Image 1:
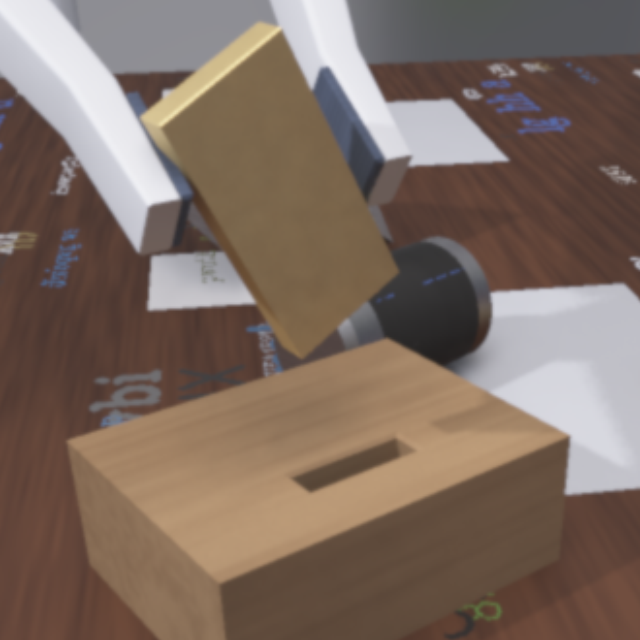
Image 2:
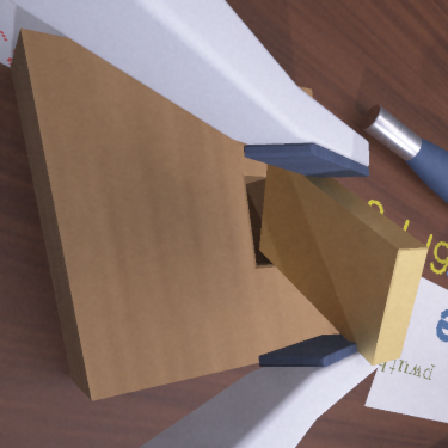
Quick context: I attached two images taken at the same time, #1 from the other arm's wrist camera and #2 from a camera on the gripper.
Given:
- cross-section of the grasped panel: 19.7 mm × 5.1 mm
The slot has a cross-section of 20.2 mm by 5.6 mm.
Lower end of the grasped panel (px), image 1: [341, 310]
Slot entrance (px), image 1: [355, 461]
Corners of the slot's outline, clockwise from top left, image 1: [290, 474], [396, 434], [418, 448], [311, 490]
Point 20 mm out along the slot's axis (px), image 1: [352, 340]
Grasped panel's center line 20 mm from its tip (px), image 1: [282, 202]
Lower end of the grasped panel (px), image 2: [277, 201]
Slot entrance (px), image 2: [264, 220]
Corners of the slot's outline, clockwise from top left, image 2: [245, 175], [272, 176], [283, 263], [257, 265]
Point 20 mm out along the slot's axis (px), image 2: [305, 215]
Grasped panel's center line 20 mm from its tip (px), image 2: [331, 248]
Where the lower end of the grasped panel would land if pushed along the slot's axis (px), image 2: [234, 210]
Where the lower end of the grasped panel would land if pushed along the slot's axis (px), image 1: [345, 441]
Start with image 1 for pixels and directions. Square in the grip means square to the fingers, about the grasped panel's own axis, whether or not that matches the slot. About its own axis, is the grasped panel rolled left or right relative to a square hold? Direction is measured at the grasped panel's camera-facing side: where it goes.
Right
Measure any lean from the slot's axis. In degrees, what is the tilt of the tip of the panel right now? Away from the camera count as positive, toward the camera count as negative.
+17°
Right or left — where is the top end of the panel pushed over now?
It is pushed over to the left.
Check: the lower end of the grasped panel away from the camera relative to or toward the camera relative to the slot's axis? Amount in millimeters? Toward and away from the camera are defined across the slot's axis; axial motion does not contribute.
Away, 6.2 mm
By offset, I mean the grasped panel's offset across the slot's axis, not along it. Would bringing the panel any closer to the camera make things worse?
No
